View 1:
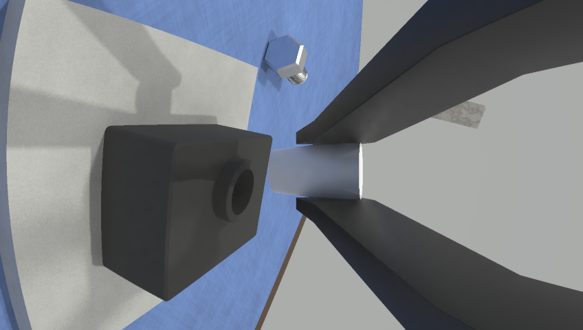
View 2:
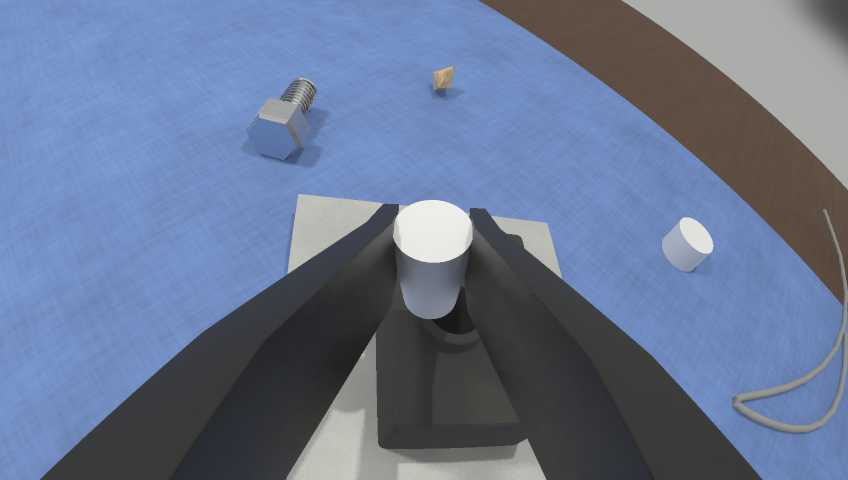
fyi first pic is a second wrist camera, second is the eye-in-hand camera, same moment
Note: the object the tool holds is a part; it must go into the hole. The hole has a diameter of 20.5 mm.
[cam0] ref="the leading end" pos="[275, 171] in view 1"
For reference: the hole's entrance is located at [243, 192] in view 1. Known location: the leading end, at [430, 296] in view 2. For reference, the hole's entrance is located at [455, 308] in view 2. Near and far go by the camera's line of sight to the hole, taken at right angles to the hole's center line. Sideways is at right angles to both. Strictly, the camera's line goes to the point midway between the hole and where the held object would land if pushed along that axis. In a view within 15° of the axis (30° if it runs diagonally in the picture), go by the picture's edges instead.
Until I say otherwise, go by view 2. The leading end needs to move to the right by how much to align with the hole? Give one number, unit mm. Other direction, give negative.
+9.4
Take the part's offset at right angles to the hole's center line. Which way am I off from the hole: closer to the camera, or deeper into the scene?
Closer to the camera.
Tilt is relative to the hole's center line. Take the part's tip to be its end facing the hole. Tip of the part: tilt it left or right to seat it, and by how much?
Left by 12°
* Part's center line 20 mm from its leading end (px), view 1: [326, 171]
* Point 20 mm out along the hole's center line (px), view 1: [287, 204]
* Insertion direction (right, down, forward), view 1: [-0.94, -0.23, 0.27]
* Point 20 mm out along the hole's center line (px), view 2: [473, 278]
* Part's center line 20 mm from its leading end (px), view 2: [431, 259]
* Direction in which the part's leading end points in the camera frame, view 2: [-0.01, 0.62, 0.78]
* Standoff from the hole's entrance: 14.1 mm
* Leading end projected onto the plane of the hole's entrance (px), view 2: [419, 316]
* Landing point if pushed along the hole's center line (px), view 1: [243, 163]
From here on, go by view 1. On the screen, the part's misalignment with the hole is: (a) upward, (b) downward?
(a) upward
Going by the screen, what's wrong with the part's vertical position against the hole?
It's high
